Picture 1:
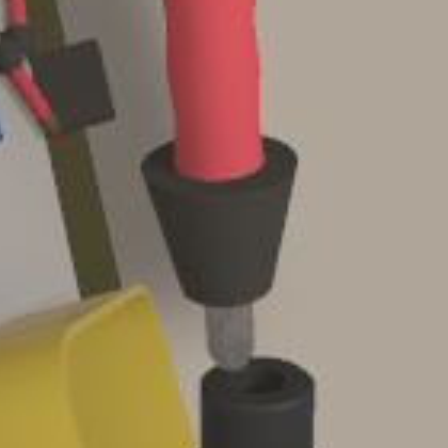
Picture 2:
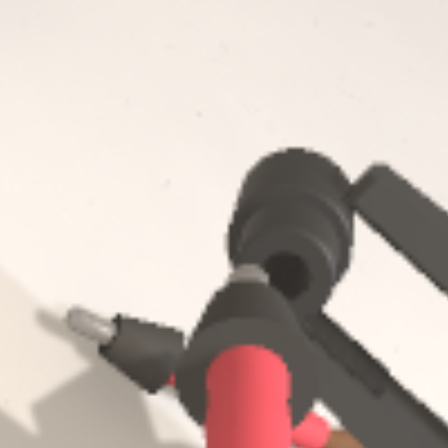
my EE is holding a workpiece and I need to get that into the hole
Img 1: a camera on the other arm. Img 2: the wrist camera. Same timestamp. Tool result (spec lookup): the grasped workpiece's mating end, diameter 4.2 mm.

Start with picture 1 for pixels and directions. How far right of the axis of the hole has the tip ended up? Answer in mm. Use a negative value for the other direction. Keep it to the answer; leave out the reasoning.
-2.2

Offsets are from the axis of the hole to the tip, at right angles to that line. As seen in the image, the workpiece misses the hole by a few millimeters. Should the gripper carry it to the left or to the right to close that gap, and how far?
To the right, 2.2 mm

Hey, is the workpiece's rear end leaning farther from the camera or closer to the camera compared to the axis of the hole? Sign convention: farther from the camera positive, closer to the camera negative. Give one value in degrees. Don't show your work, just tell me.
-8.4

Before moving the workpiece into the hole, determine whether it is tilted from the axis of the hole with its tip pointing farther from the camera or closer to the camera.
farther

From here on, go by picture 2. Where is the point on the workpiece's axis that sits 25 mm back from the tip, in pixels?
[247, 420]

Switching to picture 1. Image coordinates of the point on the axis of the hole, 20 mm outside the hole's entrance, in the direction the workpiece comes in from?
[259, 151]

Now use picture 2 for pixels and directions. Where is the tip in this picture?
[247, 276]

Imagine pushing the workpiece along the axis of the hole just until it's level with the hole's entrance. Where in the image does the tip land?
[248, 275]

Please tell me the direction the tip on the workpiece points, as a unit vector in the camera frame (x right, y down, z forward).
[0.01, -0.46, 0.89]

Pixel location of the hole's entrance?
[284, 276]

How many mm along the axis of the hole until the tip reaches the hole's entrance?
0.4 mm

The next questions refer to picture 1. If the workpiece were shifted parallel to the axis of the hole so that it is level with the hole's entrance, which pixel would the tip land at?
[231, 365]

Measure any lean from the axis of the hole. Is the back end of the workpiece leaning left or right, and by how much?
Left, 2.8°

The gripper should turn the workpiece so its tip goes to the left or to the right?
So the tip goes to the left.

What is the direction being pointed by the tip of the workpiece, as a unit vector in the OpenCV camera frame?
[0.04, 0.86, 0.51]

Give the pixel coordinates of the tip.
[231, 361]

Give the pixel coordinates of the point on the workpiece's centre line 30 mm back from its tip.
[210, 23]

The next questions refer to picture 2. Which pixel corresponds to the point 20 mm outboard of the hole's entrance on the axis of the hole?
[270, 358]

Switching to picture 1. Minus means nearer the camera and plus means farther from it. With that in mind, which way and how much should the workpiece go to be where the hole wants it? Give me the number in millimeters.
-2.7 mm

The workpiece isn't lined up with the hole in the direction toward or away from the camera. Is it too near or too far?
Too far

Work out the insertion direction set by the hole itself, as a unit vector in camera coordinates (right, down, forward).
[-0.01, 0.93, 0.38]

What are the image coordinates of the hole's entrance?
[257, 379]

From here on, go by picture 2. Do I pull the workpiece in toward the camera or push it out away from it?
Pull it in toward the camera, 0.6 mm.

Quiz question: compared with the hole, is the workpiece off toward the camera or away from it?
Away from it
